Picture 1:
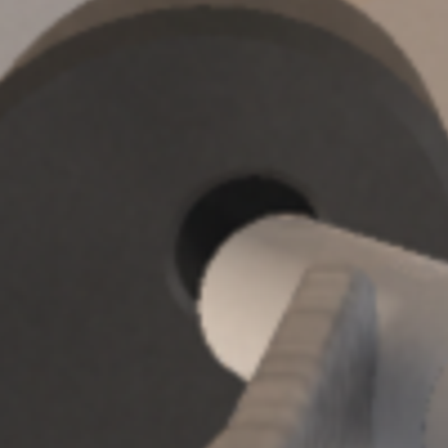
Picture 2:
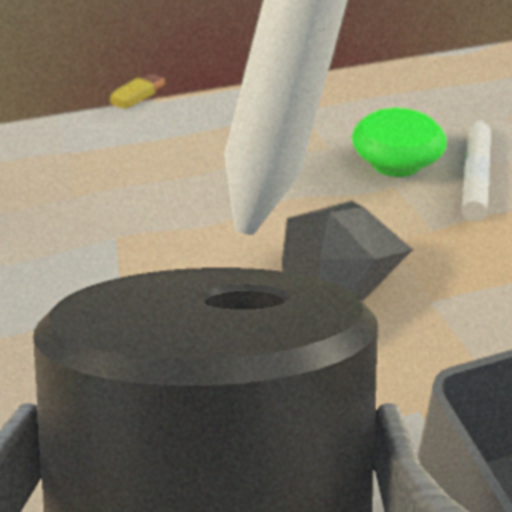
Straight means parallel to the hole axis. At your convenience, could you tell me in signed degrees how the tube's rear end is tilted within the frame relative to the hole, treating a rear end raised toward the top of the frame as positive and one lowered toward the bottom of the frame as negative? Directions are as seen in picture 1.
+7°
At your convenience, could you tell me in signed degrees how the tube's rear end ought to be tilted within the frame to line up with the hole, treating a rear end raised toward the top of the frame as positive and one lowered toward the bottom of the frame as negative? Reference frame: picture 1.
-7°
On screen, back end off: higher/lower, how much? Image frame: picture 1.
Higher, 7°
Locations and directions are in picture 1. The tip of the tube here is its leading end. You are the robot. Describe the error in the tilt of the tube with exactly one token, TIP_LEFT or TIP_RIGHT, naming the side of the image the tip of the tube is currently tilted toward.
TIP_LEFT
